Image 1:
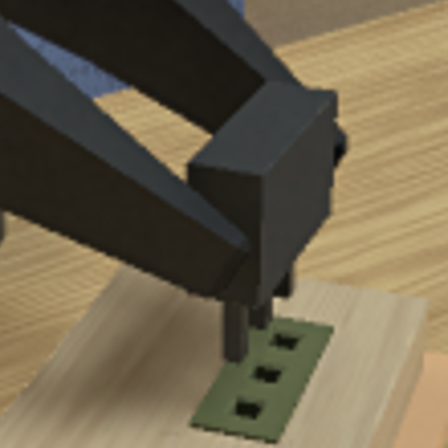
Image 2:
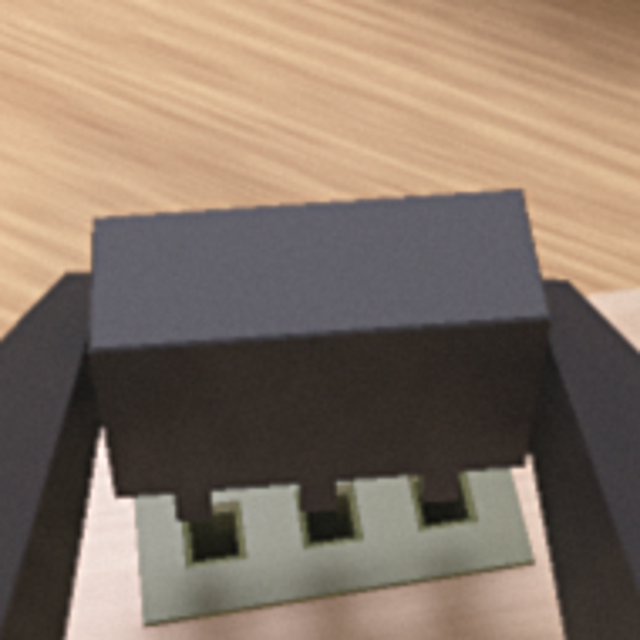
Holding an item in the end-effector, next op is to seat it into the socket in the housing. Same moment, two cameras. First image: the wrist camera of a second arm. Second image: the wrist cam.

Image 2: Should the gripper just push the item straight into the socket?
Not yet. Roll the item 4° counterclockwise, as seen from its upper end. Shift the item 1.3 mm right and 2.0 mm away from the camera. Then slide it straight in.
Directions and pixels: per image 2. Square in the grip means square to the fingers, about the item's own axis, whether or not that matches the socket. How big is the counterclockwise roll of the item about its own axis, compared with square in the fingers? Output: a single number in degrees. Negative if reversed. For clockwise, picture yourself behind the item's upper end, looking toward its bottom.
5
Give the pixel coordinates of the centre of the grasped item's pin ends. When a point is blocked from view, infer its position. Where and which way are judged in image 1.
(259, 323)
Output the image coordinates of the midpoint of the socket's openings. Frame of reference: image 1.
(265, 371)
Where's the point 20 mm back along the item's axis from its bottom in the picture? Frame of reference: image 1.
(262, 225)
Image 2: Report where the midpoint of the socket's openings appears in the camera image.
(328, 515)
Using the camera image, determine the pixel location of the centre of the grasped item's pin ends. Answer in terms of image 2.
(316, 493)
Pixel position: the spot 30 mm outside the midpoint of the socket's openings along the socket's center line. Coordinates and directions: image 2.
(328, 360)
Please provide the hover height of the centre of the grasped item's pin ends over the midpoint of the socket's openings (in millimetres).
8.9
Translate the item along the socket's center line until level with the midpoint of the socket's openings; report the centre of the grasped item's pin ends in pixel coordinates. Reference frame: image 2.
(316, 534)
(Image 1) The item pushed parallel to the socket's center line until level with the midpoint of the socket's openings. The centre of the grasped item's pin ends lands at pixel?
(258, 365)
